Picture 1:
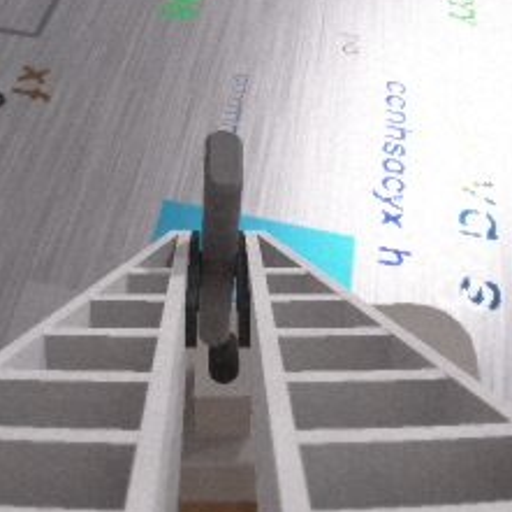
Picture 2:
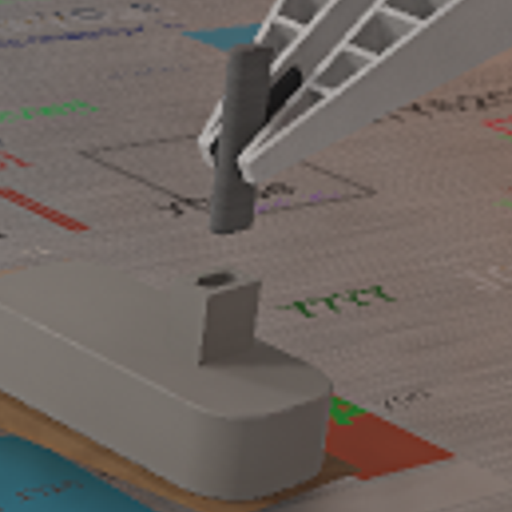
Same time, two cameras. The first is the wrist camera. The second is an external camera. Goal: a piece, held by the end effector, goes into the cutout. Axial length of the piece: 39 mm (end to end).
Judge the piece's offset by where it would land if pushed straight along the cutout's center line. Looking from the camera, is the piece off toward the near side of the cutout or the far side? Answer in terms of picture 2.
Near side
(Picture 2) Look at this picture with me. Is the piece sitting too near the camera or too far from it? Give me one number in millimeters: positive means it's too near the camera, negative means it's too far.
+1.0 mm
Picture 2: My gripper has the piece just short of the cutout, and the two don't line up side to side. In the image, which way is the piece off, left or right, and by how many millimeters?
Right, 1.3 mm
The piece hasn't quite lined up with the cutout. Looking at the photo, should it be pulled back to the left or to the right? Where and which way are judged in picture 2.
It should be pulled back to the left.
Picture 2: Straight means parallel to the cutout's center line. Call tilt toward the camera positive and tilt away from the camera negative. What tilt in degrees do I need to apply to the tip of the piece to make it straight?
-3°
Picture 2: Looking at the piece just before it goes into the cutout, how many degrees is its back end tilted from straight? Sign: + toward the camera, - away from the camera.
-3°
